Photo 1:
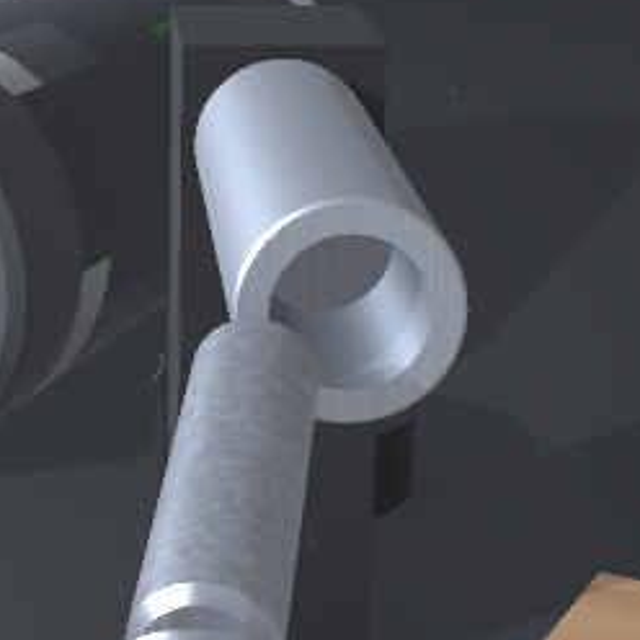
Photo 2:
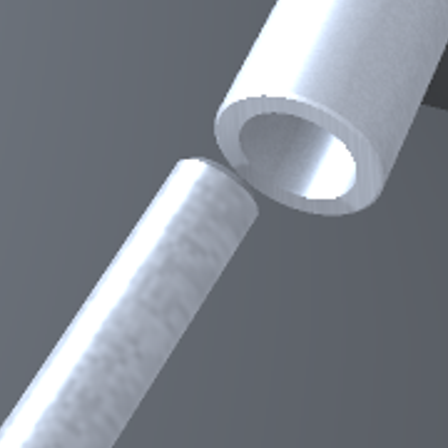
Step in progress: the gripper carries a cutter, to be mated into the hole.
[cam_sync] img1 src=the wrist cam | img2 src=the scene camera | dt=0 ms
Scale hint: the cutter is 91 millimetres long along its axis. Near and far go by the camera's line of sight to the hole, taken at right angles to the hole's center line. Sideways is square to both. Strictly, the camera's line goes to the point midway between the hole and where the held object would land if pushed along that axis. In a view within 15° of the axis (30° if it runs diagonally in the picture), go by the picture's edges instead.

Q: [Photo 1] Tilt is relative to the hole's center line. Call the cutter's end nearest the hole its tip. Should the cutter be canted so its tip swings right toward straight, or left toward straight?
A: Left

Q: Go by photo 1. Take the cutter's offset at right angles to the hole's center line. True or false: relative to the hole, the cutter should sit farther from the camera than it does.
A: False

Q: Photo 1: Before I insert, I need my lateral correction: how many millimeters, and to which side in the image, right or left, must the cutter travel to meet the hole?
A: 9.1 mm, right

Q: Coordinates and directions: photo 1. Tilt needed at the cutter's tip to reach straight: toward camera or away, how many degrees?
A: Away, 6°
